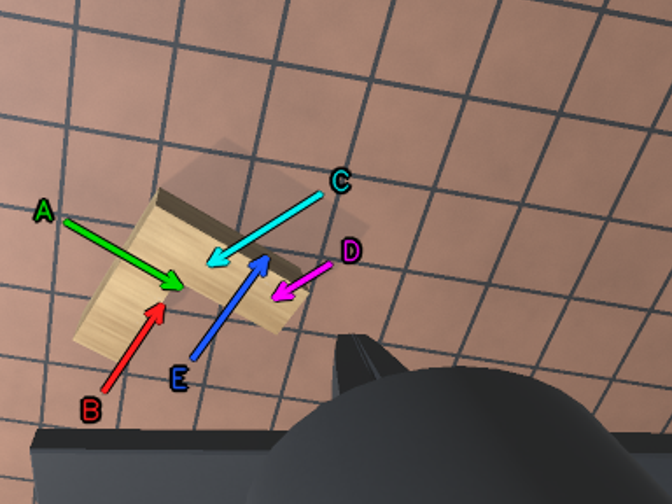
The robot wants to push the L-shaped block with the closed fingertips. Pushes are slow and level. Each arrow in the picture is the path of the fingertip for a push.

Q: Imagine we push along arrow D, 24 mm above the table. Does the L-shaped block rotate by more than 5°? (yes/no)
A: yes
